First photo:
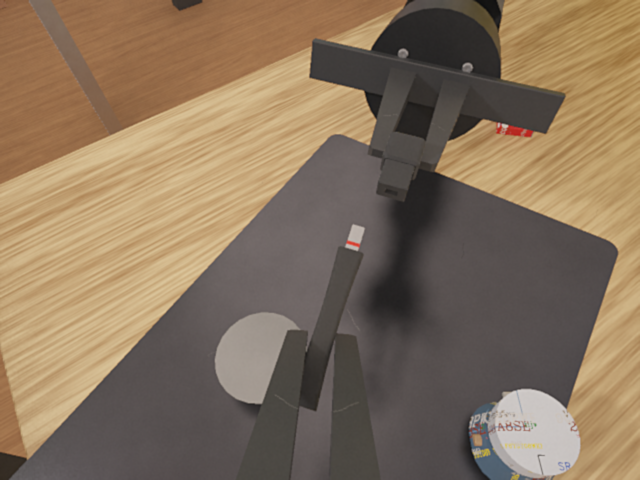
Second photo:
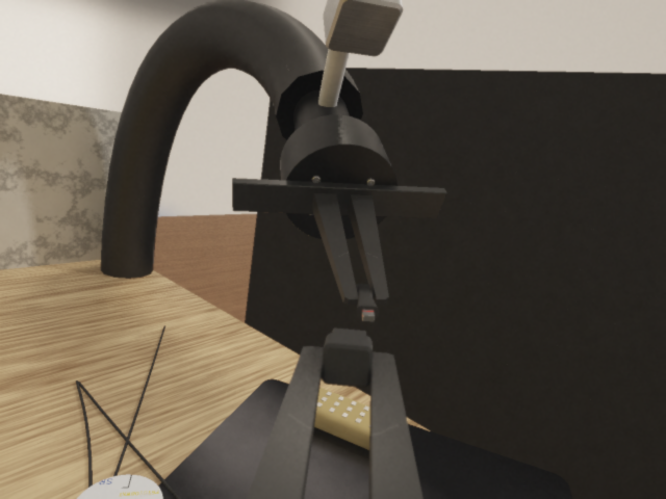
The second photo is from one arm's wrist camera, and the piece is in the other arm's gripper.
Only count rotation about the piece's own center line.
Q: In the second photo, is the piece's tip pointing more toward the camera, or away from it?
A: Toward
